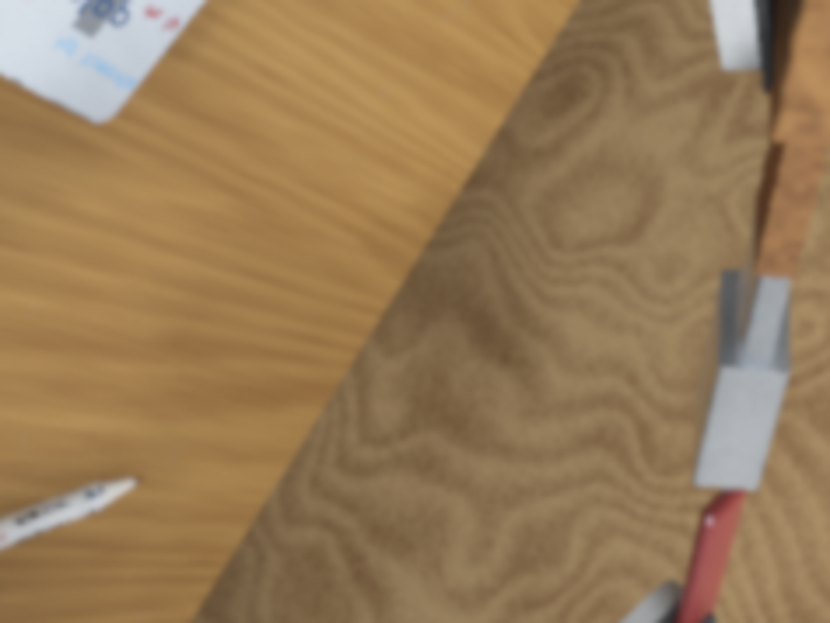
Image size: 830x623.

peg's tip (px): [725, 496]
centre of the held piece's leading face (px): [725, 438]
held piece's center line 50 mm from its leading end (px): [804, 114]
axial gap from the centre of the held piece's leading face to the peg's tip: 11.0 mm
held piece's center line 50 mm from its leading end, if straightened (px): [804, 114]
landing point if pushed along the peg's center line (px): [712, 493]
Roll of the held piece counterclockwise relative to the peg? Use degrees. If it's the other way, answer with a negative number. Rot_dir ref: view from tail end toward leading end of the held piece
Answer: 37
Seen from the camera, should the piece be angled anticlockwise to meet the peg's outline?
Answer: No
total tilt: 0°
